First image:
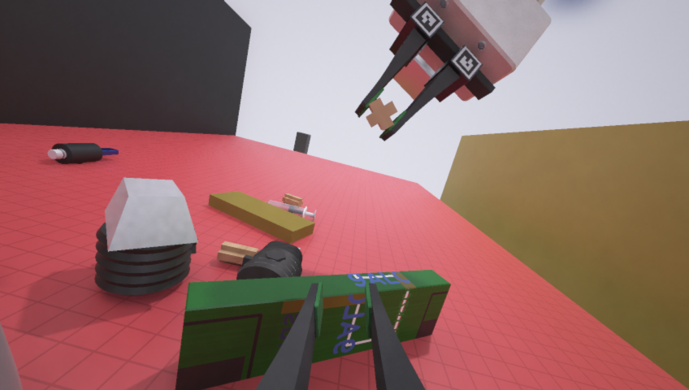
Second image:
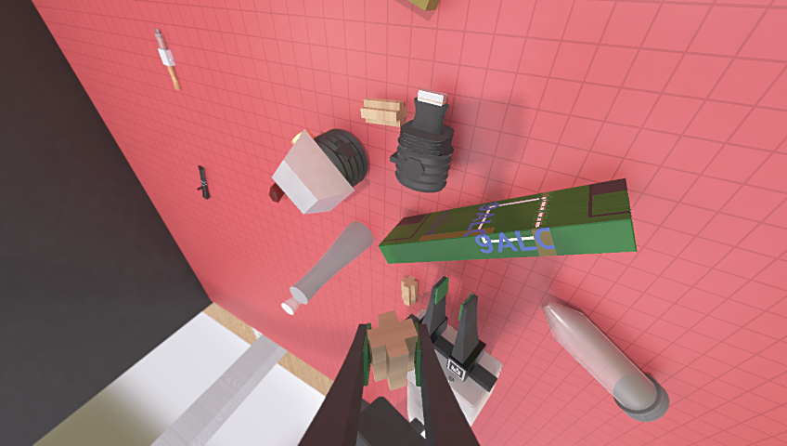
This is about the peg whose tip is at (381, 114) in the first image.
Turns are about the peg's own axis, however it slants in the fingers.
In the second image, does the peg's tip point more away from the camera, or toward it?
away

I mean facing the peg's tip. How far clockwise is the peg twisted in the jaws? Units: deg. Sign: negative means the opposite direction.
16.7
